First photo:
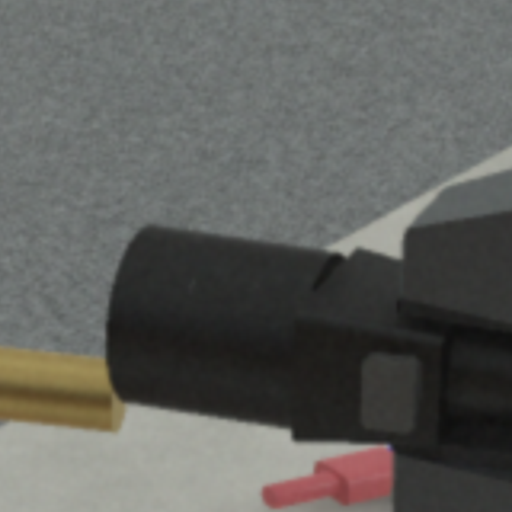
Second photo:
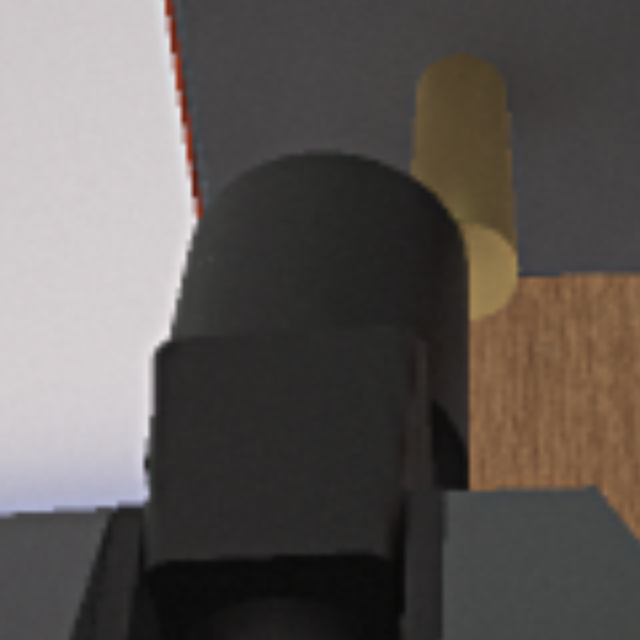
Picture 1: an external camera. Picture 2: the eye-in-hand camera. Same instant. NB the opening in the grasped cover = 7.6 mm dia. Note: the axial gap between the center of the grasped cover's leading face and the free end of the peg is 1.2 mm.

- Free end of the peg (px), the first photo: [120, 396]
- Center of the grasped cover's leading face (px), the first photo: [136, 313]
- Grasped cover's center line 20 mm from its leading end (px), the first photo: [337, 344]
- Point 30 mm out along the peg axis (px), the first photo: [429, 431]
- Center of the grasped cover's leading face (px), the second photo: [328, 267]
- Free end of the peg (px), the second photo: [461, 272]
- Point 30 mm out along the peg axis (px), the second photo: [462, 578]
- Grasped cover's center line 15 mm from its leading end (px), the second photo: [311, 428]
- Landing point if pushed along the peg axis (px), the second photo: [329, 259]
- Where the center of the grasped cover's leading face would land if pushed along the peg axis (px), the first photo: [124, 312]
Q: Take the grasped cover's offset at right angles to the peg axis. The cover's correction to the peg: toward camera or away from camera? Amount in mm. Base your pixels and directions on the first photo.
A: Away from camera, 1.8 mm.
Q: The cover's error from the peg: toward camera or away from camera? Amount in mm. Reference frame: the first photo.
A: Toward camera, 1.8 mm.
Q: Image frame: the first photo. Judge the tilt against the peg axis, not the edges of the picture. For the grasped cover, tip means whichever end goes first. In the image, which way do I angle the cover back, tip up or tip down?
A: Tip down
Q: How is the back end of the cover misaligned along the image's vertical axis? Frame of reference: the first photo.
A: Tilted down
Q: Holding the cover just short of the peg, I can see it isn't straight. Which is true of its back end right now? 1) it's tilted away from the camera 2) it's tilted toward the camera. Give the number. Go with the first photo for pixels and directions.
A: 2
